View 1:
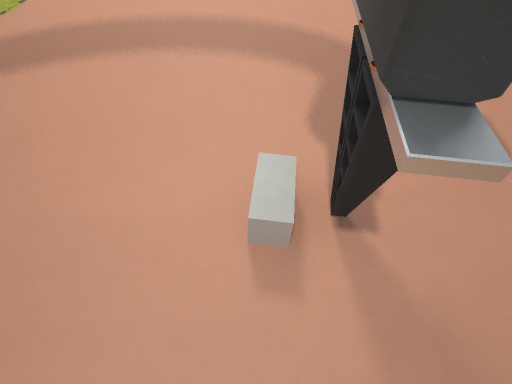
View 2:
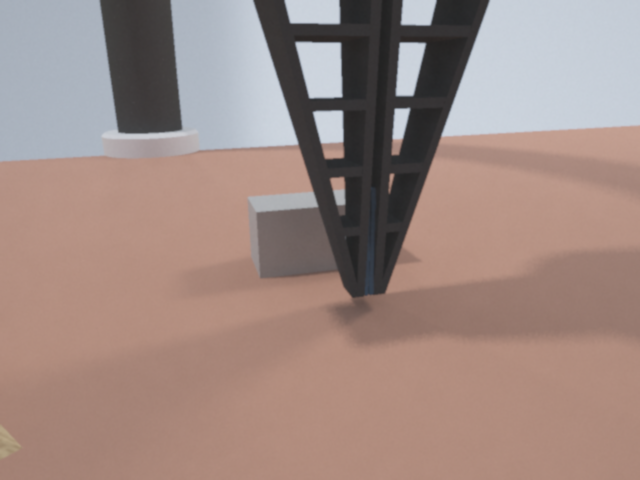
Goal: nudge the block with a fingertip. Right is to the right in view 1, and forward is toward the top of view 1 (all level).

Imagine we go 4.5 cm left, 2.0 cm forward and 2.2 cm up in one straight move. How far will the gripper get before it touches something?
About 2.6 cm
